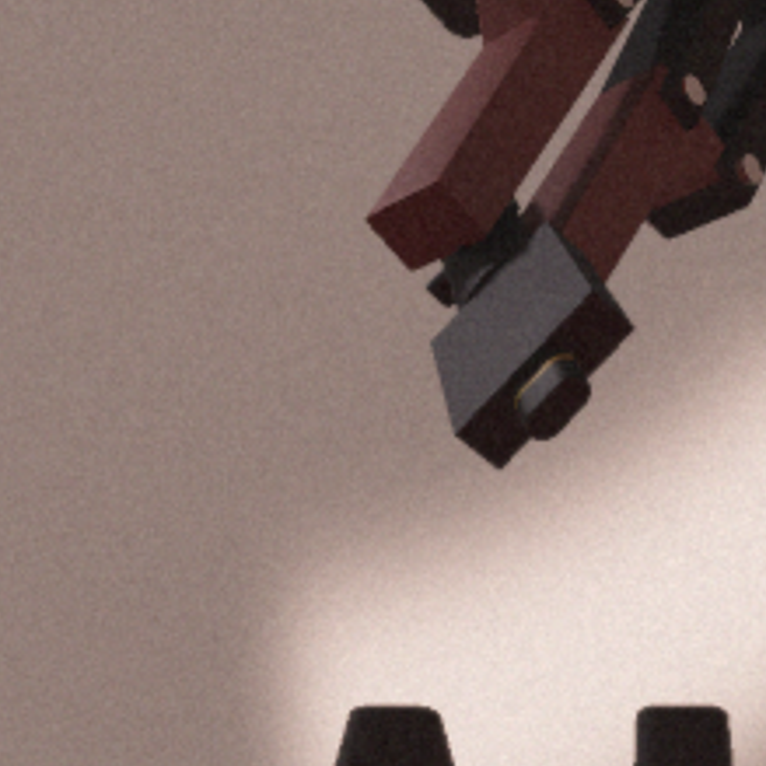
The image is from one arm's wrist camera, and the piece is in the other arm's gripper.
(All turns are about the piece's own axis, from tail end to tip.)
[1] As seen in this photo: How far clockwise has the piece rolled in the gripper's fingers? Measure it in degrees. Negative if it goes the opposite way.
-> -8
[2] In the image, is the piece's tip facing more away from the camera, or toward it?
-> Toward
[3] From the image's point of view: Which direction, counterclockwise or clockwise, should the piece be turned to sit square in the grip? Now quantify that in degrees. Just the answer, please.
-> Clockwise, 8°
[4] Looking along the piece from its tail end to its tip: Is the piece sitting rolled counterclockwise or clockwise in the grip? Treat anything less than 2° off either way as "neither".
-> Clockwise
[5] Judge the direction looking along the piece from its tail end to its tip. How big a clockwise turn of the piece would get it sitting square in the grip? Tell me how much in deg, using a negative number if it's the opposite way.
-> -8
